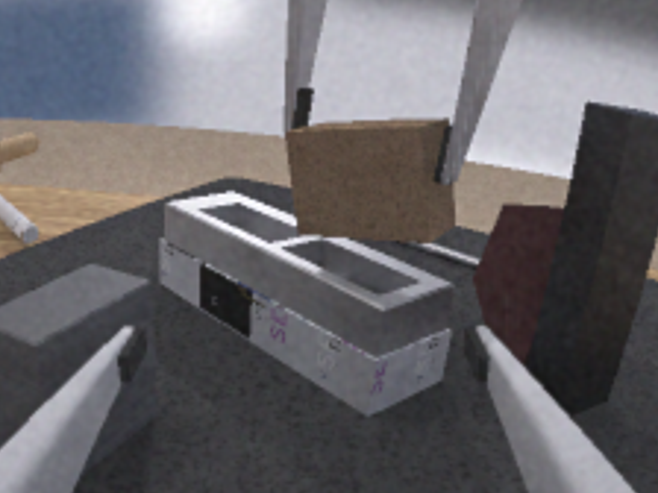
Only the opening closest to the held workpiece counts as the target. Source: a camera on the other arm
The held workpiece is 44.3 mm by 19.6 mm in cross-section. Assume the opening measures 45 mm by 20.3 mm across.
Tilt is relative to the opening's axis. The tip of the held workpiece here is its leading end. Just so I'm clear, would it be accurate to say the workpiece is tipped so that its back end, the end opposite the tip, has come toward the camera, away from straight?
No
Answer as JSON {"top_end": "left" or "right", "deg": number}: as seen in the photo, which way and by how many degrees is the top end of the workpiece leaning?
{"top_end": "left", "deg": 12}
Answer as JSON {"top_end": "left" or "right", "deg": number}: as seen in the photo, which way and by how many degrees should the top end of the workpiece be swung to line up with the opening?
{"top_end": "right", "deg": 12}
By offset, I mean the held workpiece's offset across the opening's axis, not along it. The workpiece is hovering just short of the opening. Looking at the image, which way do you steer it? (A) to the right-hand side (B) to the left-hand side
B
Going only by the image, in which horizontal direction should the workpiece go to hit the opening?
Leftward
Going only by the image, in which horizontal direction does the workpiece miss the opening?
Rightward
